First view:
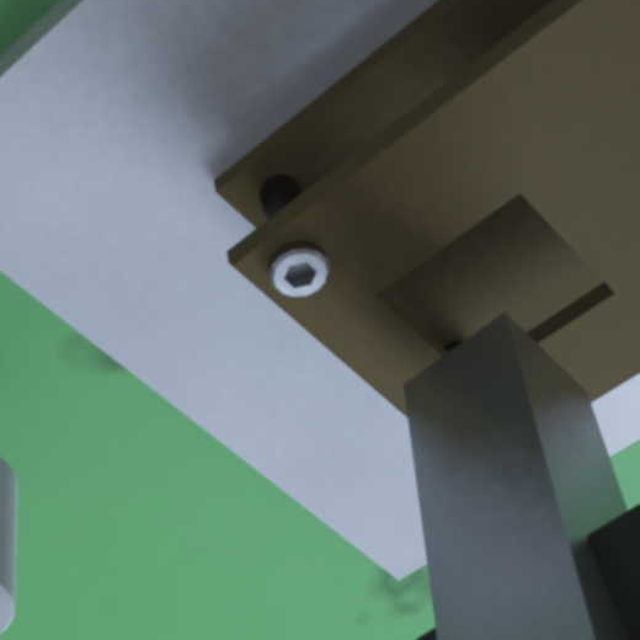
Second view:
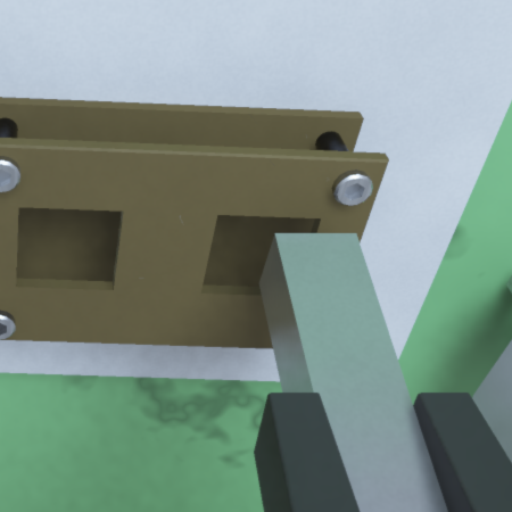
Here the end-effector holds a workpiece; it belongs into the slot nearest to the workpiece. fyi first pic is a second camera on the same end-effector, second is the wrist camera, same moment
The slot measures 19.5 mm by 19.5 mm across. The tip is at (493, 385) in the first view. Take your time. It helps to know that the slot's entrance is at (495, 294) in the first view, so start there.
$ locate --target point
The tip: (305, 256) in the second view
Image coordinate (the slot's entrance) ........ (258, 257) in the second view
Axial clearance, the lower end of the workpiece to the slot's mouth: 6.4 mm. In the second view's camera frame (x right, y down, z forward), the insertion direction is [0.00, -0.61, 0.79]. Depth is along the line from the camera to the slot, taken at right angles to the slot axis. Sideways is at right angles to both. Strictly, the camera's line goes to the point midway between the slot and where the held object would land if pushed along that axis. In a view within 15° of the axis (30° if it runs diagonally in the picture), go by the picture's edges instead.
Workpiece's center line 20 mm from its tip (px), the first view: (518, 491)
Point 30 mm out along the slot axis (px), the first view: (575, 479)
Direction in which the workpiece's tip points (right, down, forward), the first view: [0.15, -0.49, 0.86]
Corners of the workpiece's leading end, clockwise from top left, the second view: (277, 233), (350, 233), (331, 278), (262, 278)
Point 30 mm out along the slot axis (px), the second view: (296, 371)
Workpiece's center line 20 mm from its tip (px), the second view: (329, 348)
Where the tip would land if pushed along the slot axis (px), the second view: (296, 235)
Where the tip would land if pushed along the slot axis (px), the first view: (479, 350)
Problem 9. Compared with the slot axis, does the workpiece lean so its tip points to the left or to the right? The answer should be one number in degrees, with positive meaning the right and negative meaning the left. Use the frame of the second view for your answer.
4.7
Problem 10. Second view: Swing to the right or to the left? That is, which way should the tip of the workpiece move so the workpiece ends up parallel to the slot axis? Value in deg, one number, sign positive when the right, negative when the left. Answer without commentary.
-4.7
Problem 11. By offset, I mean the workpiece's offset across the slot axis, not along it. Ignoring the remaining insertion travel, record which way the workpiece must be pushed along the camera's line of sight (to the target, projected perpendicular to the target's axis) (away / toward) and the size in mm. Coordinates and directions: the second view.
Away, 2 mm
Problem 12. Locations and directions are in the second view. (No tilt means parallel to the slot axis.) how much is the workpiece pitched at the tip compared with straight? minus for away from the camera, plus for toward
+10.7°
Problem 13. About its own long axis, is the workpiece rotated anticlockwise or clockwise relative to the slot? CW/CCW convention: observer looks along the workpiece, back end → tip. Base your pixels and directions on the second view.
Anticlockwise
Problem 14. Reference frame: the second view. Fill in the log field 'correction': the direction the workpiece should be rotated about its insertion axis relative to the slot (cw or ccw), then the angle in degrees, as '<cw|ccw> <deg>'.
cw 2.7
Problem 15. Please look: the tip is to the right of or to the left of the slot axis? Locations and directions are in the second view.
Right
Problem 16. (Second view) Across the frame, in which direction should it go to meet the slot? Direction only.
left
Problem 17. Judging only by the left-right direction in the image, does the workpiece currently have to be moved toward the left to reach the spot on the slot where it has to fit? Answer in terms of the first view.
No
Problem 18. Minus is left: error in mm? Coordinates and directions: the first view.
-4 mm
